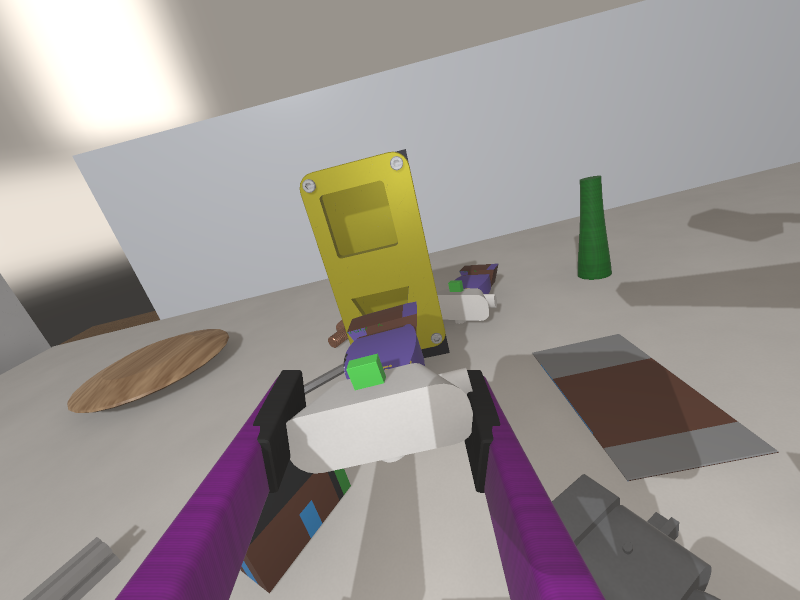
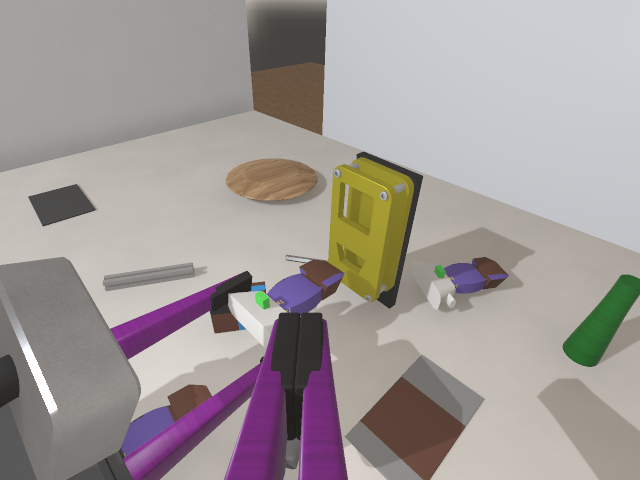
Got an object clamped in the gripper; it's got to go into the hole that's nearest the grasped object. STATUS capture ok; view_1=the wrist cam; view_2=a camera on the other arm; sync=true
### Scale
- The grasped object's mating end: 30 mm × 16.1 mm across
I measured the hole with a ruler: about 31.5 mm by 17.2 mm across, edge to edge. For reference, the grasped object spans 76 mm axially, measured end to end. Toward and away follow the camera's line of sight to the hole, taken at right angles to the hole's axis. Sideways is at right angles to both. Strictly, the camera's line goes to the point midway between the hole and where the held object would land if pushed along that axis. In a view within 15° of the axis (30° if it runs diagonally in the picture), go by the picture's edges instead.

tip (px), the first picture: [390, 318]
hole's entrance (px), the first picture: [383, 307]
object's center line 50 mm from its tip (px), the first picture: [382, 378]
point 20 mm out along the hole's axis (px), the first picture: [381, 323]
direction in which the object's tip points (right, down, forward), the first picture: [0.03, -0.35, 0.94]
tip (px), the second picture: [334, 272]
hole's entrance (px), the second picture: [349, 259]
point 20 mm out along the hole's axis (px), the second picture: [331, 270]
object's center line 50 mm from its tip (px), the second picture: [281, 303]
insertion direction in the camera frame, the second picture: [0.73, -0.38, 0.56]
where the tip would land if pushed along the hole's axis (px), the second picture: [354, 260]
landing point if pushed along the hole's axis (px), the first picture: [391, 301]

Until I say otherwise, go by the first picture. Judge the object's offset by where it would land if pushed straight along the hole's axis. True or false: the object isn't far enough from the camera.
True

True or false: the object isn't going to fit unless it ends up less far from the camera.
False

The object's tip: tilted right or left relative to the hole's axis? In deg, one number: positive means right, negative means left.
1.0

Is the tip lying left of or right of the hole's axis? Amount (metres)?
right, 0.0039 m

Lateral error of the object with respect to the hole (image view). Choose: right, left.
Right

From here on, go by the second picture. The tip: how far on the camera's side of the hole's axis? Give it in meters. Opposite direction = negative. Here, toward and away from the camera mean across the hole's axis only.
0.0047

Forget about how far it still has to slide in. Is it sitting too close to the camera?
Yes
